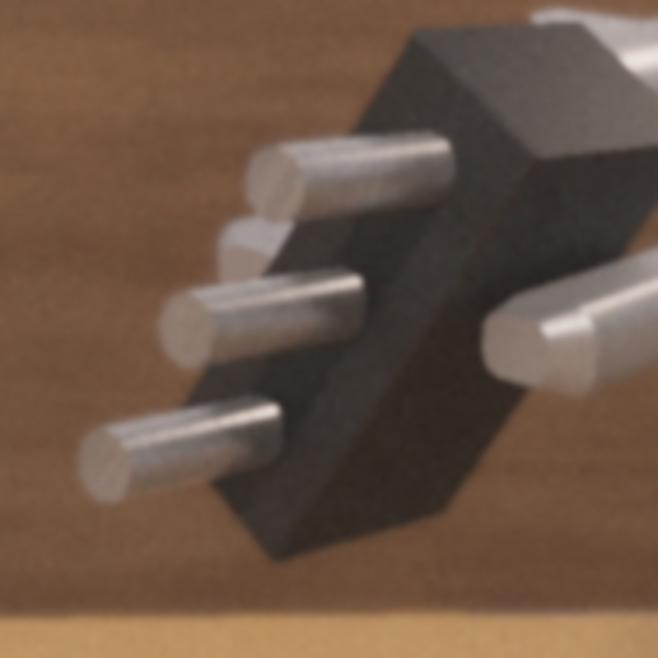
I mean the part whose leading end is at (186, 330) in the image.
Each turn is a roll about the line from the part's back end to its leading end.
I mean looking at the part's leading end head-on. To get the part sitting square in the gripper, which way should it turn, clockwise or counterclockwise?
Counterclockwise
